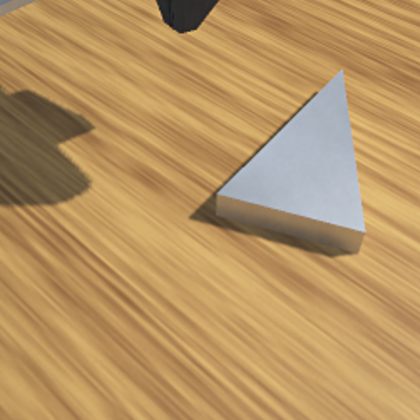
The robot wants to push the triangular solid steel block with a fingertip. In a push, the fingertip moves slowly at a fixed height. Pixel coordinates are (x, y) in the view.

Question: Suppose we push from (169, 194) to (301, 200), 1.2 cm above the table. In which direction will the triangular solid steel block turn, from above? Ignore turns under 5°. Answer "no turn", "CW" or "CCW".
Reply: CCW
